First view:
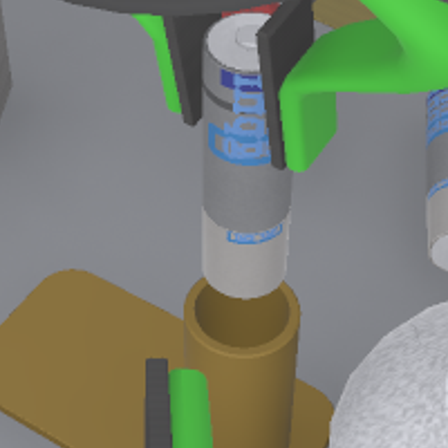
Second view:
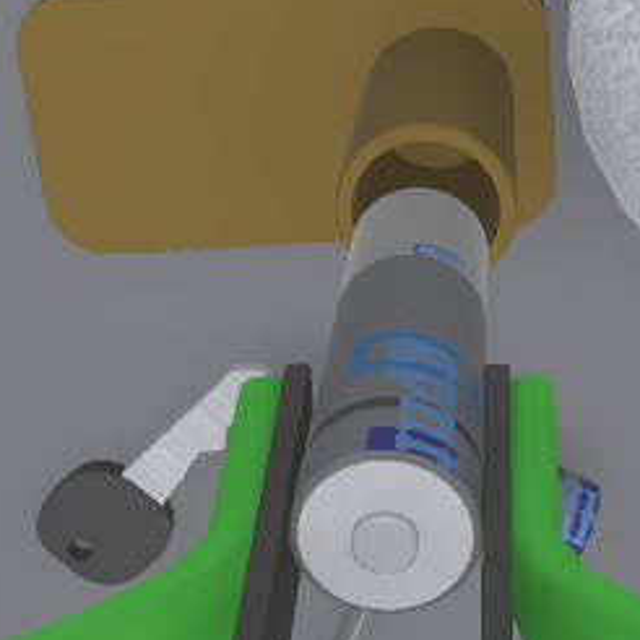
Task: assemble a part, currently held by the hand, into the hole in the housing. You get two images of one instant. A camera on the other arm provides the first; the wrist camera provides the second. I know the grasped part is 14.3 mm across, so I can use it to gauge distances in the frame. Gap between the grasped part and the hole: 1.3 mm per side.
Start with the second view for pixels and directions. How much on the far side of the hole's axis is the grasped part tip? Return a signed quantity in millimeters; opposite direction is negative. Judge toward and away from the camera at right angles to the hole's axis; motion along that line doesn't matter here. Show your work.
The second view: tip at [419, 248], hole at [425, 211]
The first view: tip at [244, 267], hole at [241, 309]
Let g be the gap along the axis, d the offset away from the second view's camera, and s the offset to the right in the second view
s ≈ -0.1 mm
In the second view it looks 4.0 mm out along the axis: 0.4 g + 0.92 d = 4.0
In the first view it looks 7.1 mm out along the axis: 0.63 g - 0.59 d - 0.51 s = 7.1
Solving: g = 10.8 mm, d = -0.4 mm
Answer: -0.4

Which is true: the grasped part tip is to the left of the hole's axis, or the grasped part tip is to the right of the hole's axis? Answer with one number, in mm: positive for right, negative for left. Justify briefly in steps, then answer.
Tip at [419, 248], hole at [425, 211]
Gap along the axis ≈ 11.0 mm
Pushed straight in, it lands at [424, 208]
Its miss has a component of 1.2 px left
Scale that way ≈ 8.88 px/mm
Offset = 1.2 / 8.88 = 0.1 mm
Answer: -0.1
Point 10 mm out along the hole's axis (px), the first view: [243, 272]
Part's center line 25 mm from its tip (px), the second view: [405, 366]
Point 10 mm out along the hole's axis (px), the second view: [421, 248]
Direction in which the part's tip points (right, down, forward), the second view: [0.00, -0.35, 0.94]
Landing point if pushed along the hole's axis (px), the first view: [242, 307]
